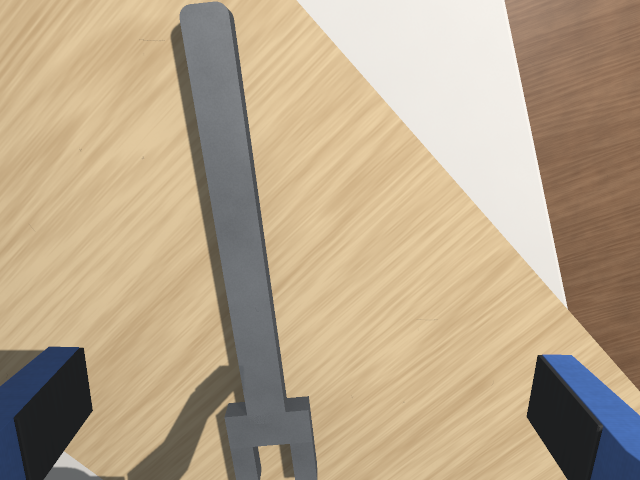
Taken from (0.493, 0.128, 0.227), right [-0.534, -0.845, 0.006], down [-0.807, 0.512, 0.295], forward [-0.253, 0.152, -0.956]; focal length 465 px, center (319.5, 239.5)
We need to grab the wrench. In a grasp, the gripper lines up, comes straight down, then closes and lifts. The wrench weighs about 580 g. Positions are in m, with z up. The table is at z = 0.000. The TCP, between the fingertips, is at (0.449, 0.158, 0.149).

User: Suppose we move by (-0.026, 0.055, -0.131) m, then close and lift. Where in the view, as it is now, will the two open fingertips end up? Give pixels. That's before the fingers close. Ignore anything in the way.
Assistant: (161, 315) and (335, 318)

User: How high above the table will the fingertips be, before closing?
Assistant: 0.018 m

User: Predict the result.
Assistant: The fingers miss it, and close on air.
